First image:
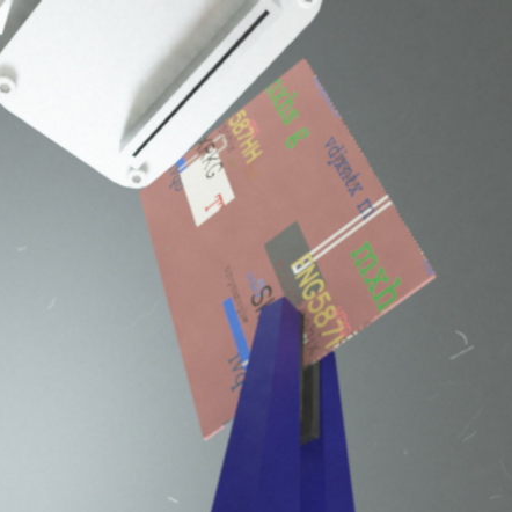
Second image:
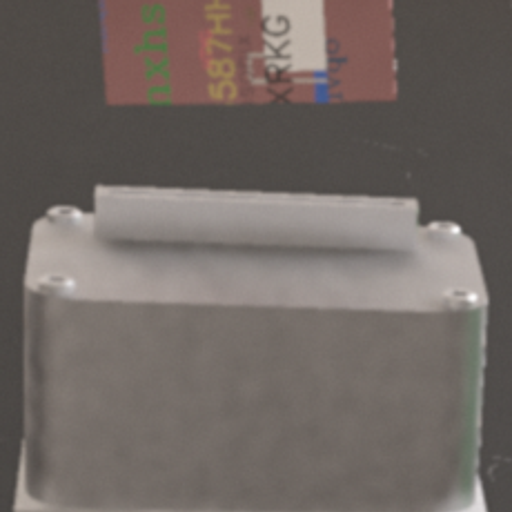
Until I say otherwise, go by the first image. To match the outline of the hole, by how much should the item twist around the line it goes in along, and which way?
Anticlockwise, 10°.
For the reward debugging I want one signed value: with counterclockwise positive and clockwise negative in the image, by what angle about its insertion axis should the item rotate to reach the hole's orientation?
10°
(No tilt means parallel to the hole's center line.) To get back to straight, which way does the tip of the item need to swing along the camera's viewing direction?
Away from the camera
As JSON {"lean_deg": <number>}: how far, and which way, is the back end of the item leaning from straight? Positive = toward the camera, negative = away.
{"lean_deg": -2}
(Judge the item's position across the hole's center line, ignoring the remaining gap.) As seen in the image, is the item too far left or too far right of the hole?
Too far right
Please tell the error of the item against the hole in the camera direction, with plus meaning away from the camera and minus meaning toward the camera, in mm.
+2.8 mm
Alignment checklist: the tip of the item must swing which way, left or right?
right
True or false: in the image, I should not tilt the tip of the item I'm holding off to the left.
True
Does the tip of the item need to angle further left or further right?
Further right
